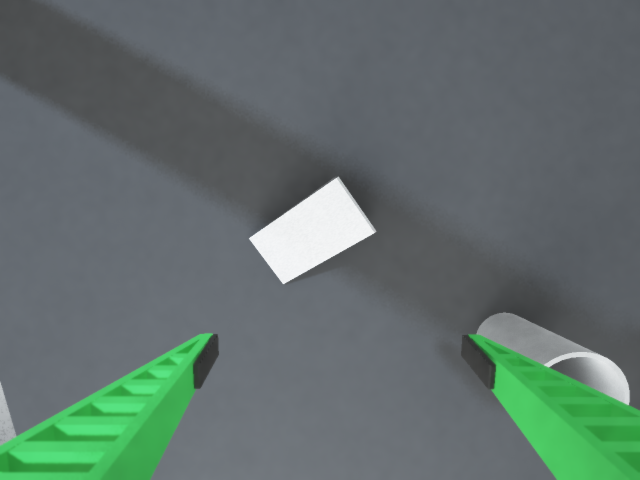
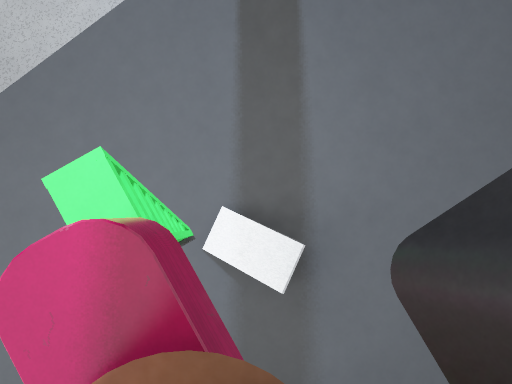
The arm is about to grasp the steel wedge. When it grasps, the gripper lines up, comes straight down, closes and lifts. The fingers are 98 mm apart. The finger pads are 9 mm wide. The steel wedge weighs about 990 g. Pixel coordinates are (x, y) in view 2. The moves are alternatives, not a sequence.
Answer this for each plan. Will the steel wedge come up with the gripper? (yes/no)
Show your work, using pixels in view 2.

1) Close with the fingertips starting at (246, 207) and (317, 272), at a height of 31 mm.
Way in: clear.
The fingers overlap it by 16 mm from their tips.
They meet a corner or a slope.
That's too steep for friction to hold.
Answer: no

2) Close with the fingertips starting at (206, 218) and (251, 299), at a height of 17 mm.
Way in: clear.
The fingers overlap it by 8 mm from their tips.
They meet a corner or a slope.
That's too steep for friction to hold.
Answer: no
